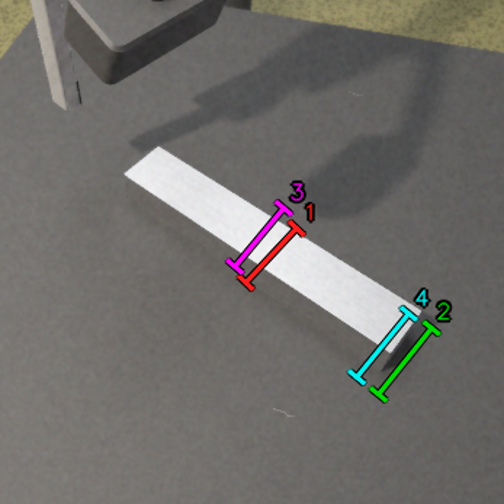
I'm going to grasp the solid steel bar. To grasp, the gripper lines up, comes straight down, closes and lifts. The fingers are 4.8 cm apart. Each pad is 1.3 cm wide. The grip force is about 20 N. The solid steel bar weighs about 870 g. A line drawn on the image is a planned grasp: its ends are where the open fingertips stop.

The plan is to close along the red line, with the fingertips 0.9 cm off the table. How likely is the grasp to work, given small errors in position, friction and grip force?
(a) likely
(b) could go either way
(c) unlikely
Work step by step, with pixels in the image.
Open fingertips: (245, 282) and (296, 228)
Way in: clear.
The fingers overlap it by 1.2 cm from their tips.
Width at the pads: 3.0 cm
Once gripped, the pads press on it head-on.
Weight: about 870 g
Center of mass: (258, 248), 0.8 cm horizontally from the middle of where it's gripped
The pads can hold that.
Answer: a
